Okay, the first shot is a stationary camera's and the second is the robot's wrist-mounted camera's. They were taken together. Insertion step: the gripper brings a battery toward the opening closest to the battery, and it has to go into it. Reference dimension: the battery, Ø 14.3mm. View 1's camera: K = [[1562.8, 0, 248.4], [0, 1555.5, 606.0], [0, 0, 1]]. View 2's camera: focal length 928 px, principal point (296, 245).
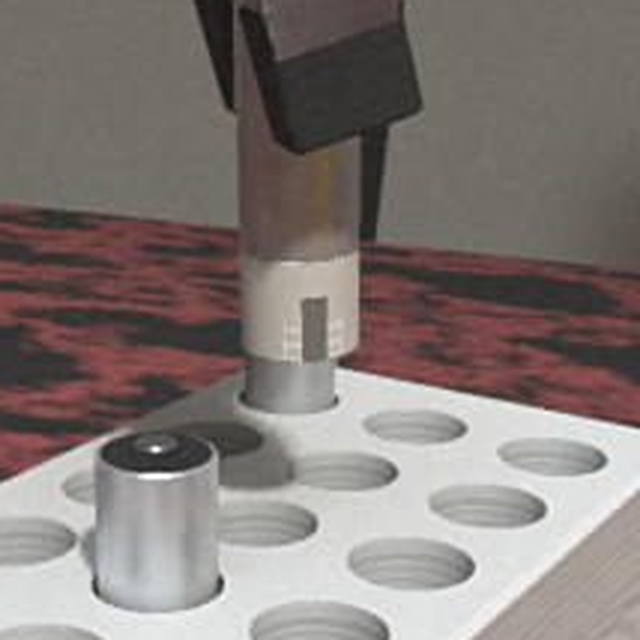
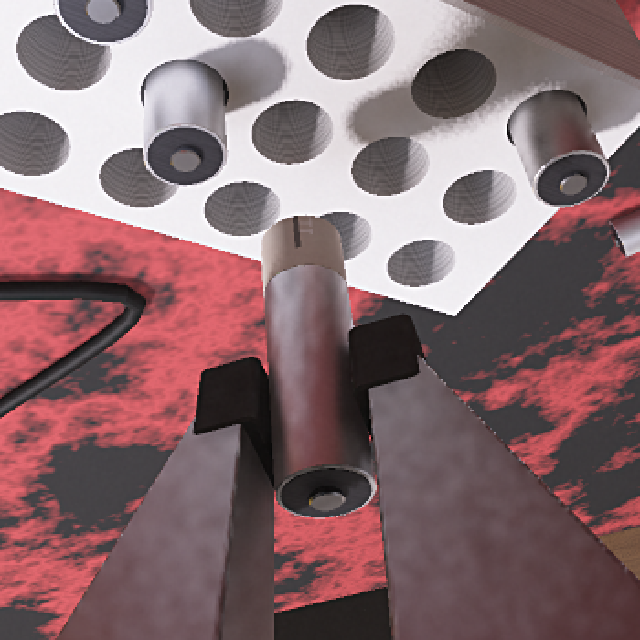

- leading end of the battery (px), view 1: (300, 345)
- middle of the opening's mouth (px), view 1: (257, 522)
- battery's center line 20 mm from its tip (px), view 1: (298, 181)
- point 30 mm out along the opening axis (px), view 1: (261, 297)
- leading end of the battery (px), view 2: (300, 243)
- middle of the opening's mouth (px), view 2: (292, 133)
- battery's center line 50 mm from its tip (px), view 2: (326, 494)
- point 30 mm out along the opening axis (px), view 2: (308, 247)
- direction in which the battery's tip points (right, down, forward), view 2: [-0.07, -0.71, 0.71]
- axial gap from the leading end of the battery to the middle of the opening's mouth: 24.3 mm
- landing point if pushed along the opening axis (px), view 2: (289, 152)
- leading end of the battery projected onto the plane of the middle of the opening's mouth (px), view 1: (294, 526)

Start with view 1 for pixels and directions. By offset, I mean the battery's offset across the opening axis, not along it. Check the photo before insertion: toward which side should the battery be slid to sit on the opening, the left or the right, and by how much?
The left, 4.8 mm

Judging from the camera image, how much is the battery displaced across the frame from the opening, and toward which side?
4.8 mm toward the right

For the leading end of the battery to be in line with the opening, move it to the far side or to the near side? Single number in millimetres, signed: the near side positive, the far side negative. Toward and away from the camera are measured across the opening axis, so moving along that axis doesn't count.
-1.0

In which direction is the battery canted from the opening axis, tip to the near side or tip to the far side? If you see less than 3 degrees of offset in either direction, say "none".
none
